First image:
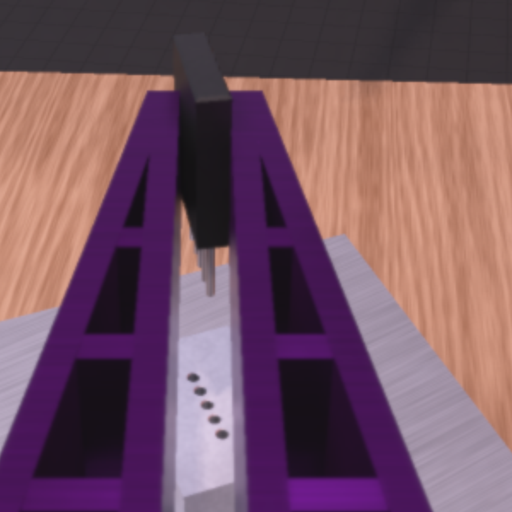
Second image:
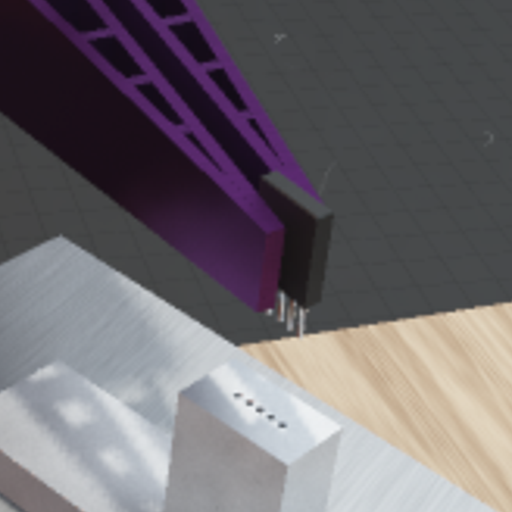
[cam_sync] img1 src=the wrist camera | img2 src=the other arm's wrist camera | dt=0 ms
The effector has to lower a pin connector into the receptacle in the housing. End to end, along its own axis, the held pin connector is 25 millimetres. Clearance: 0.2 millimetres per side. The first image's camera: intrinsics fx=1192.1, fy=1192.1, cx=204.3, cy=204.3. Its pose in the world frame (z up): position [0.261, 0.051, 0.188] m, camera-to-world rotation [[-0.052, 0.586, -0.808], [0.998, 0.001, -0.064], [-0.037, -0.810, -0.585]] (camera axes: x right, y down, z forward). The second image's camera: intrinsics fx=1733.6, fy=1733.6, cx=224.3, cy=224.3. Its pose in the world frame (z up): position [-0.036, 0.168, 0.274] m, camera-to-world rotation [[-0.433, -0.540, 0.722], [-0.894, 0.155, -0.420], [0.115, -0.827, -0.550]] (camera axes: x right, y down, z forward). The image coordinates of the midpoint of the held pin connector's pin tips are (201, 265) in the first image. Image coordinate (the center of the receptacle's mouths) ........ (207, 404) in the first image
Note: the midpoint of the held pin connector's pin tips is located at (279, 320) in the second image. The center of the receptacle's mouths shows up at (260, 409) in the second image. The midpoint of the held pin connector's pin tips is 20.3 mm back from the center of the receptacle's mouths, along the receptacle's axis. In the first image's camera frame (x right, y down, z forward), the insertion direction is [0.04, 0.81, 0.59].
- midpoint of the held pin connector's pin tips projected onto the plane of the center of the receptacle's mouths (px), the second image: (263, 414)
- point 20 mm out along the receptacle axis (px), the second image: (275, 316)
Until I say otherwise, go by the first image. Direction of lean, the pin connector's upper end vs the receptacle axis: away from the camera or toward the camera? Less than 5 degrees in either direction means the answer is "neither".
neither
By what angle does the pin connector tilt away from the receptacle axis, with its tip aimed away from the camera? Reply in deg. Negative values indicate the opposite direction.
-1
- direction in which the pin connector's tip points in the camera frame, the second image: [-0.09, 0.81, 0.57]
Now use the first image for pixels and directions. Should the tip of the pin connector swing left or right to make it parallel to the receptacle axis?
right
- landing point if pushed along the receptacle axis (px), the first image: (208, 396)
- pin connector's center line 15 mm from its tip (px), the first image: (201, 151)
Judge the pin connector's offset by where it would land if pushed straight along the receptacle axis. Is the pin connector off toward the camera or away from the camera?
away from the camera
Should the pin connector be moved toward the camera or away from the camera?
toward the camera
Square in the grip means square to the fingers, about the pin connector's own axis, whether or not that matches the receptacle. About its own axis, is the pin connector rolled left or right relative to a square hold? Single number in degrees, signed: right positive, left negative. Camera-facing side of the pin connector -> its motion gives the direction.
10
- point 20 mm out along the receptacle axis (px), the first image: (201, 275)
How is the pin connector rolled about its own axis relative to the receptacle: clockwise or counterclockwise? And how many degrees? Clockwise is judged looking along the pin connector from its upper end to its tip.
9 degrees clockwise
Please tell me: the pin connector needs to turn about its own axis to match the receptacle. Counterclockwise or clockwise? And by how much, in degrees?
9 degrees counterclockwise
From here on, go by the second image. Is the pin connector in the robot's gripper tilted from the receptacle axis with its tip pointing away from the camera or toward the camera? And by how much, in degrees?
2 degrees away
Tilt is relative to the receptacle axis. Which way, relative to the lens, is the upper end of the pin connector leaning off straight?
Toward the lens
